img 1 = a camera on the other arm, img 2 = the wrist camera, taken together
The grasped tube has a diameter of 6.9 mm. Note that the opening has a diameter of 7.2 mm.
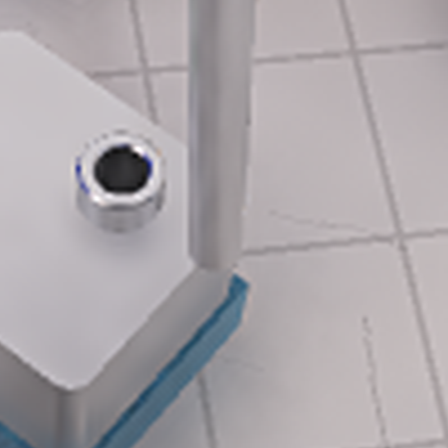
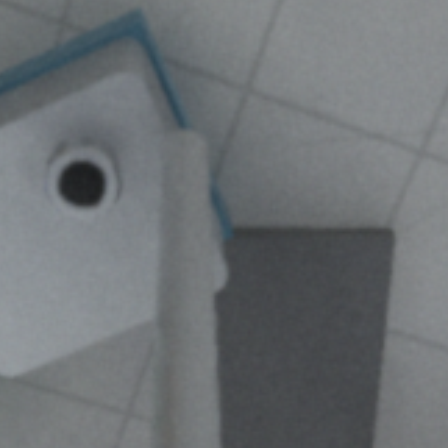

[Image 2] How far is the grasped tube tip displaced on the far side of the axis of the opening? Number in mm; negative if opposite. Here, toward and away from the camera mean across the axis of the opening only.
-5.8

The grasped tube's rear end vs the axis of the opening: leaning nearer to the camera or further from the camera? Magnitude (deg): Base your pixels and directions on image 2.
4.5 deg further

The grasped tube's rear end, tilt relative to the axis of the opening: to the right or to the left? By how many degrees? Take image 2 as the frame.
1.3 deg left
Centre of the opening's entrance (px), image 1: (121, 168)
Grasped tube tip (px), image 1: (215, 247)
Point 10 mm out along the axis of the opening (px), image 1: (126, 126)
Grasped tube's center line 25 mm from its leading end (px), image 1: (218, 143)
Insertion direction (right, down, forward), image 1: [-0.04, 0.52, 0.85]
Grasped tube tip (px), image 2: (185, 152)
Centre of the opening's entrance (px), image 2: (82, 185)
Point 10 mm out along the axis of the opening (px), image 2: (79, 206)
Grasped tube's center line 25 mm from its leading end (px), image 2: (185, 219)
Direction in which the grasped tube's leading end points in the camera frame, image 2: [0.00, -0.59, 0.81]
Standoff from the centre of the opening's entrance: 0.4 mm
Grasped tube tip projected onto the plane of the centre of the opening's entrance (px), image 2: (185, 151)
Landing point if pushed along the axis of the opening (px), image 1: (214, 249)
